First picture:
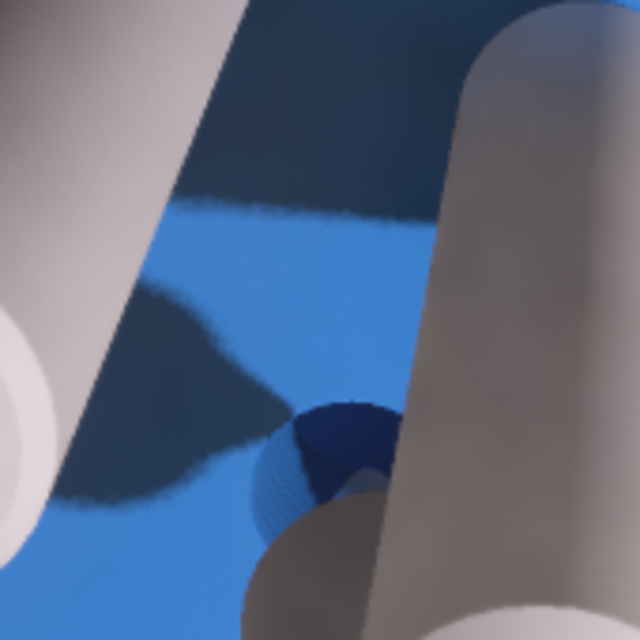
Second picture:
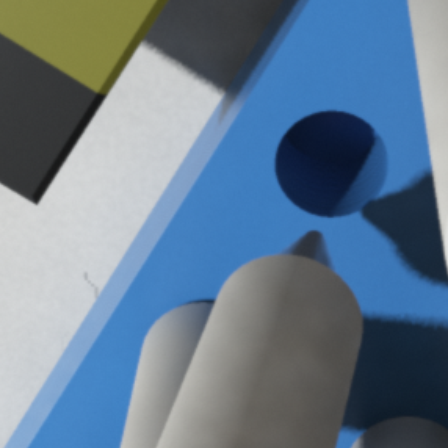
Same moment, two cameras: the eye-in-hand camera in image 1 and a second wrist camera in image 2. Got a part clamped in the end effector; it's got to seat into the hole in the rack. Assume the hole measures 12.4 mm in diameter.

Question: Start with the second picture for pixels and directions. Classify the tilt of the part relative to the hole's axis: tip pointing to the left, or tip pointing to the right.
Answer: Right
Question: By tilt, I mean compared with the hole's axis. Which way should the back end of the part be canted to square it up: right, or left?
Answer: It should be canted right.
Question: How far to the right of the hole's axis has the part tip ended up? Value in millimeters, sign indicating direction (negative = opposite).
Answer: -1.8
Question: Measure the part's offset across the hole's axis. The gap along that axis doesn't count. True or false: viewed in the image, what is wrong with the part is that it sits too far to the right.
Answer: False
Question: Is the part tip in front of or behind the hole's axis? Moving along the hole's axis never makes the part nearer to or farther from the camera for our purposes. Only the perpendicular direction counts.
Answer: Behind
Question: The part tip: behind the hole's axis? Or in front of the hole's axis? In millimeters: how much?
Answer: 4.9 mm behind
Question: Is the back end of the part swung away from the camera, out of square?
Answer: Yes
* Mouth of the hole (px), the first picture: (354, 498)
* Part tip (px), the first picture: (367, 488)
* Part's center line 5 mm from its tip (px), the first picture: (371, 521)
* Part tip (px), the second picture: (314, 240)
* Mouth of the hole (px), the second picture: (331, 164)
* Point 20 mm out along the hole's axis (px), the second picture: (331, 234)
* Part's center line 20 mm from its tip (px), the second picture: (286, 328)
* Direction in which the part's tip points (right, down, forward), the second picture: [0.15, -0.44, 0.88]
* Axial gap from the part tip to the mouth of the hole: 9.6 mm
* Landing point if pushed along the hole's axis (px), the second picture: (315, 206)
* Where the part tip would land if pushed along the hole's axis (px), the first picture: (380, 421)
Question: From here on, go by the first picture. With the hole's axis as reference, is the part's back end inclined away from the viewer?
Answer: No
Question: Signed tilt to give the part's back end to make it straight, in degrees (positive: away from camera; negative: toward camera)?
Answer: +4°
